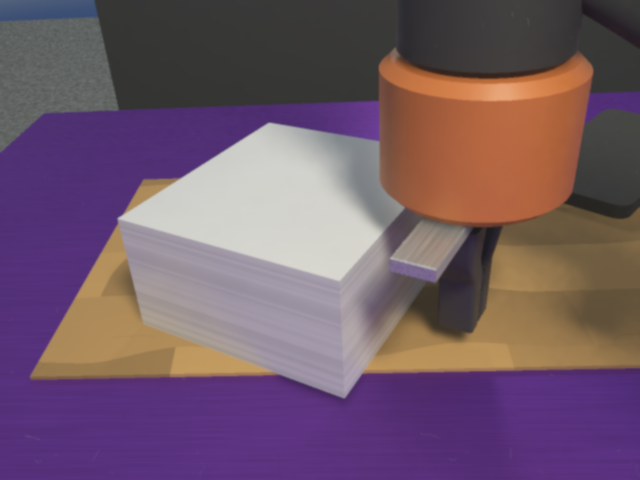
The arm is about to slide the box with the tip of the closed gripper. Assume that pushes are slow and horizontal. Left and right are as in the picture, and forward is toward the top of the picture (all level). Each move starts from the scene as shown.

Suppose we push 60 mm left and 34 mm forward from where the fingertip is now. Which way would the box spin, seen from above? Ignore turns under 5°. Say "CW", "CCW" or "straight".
straight

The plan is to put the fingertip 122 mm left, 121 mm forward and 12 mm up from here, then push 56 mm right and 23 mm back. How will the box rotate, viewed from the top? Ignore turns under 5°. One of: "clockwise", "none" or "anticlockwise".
clockwise

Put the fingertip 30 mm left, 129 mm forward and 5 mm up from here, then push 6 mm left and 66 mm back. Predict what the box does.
It slides, and turns clockwise by about 15° (seen from above).

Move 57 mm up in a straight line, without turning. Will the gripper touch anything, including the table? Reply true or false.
false

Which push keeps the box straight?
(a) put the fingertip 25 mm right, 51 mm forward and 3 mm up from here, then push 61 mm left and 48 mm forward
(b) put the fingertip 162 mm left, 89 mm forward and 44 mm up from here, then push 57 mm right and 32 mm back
(b)

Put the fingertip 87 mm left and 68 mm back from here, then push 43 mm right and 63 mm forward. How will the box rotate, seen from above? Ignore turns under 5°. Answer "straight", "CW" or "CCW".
CCW
